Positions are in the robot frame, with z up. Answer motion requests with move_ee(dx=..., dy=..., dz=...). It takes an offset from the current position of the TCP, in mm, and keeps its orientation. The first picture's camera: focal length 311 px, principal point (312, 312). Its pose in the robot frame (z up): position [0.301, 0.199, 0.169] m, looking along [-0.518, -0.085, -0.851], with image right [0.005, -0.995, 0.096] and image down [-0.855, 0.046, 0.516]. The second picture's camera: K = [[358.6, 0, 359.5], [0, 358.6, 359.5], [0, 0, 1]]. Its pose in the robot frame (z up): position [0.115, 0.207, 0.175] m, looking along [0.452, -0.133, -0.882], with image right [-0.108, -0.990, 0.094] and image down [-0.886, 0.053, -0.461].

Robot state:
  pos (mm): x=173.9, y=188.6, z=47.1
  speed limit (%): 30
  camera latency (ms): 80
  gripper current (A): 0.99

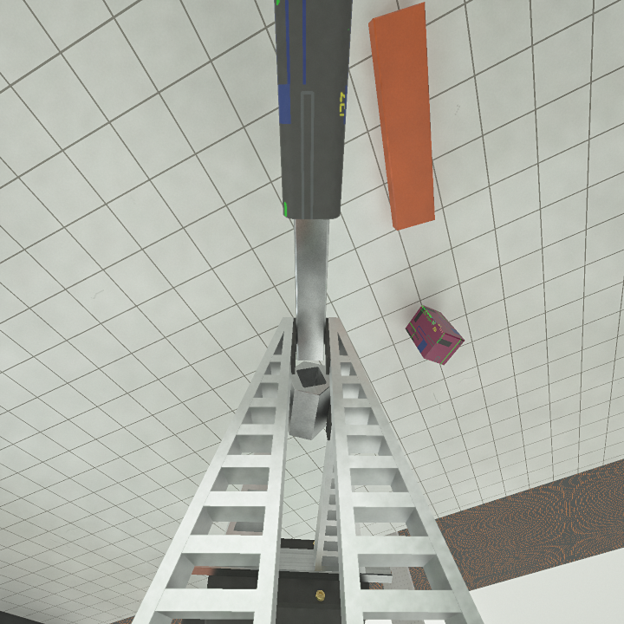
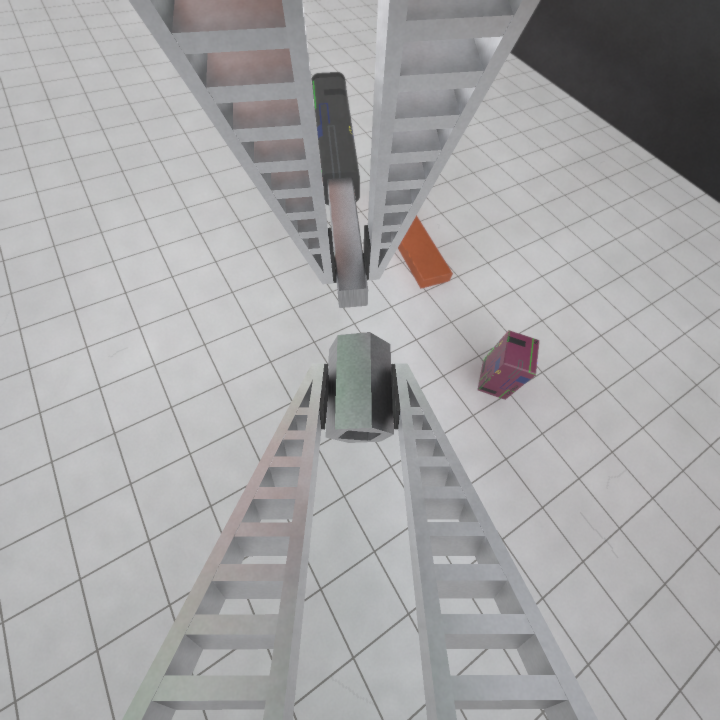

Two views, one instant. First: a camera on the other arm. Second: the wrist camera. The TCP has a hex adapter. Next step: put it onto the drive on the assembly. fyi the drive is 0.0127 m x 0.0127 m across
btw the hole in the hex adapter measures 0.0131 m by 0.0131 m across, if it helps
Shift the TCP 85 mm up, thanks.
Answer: move_ee(dx=0.0, dy=0.0, dz=85.0)
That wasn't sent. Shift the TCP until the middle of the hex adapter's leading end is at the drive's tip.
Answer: move_ee(dx=20.6, dy=0.8, dz=4.7)
